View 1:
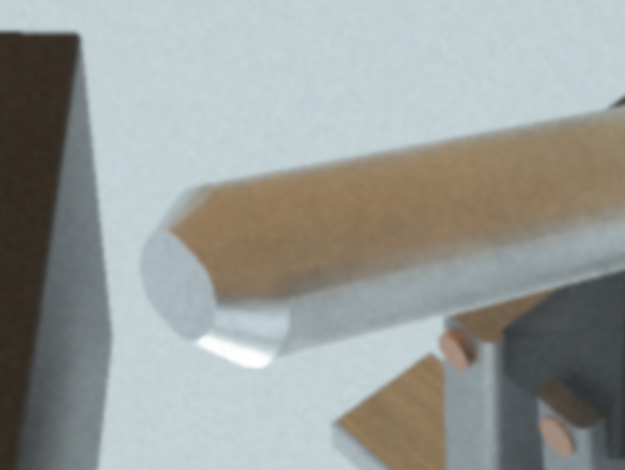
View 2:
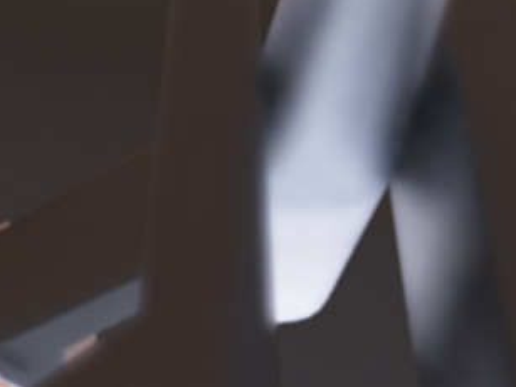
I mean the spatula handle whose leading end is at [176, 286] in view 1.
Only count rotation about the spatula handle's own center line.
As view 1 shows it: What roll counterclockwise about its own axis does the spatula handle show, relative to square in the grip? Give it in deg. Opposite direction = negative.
-6

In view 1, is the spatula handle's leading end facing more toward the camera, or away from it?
Toward
